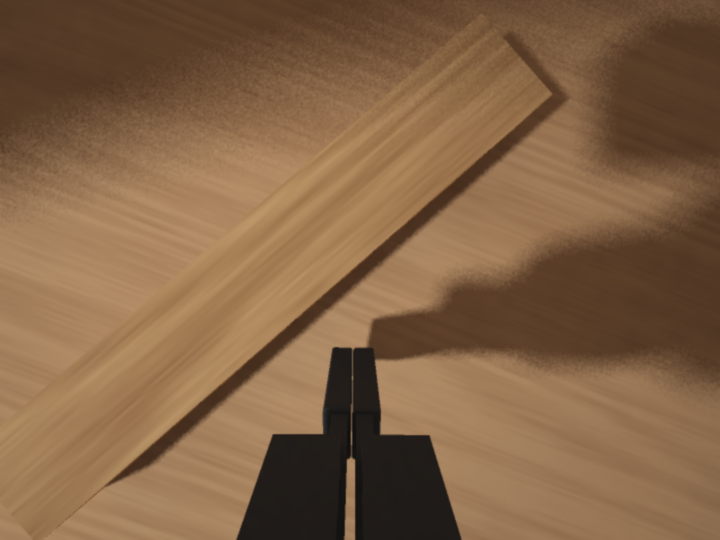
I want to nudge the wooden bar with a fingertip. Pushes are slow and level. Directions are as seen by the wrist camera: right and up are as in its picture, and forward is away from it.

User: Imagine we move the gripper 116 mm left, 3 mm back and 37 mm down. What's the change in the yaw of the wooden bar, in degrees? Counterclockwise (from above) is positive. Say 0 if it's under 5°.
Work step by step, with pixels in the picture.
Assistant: The push goes from [352, 366] to [12, 477].
In the picture, it goes mostly left.
The center of mass is at [275, 272].
The push's line passes below the center of mass.
Pushing left, below the center of mass, turns it clockwise.
Answer: -11
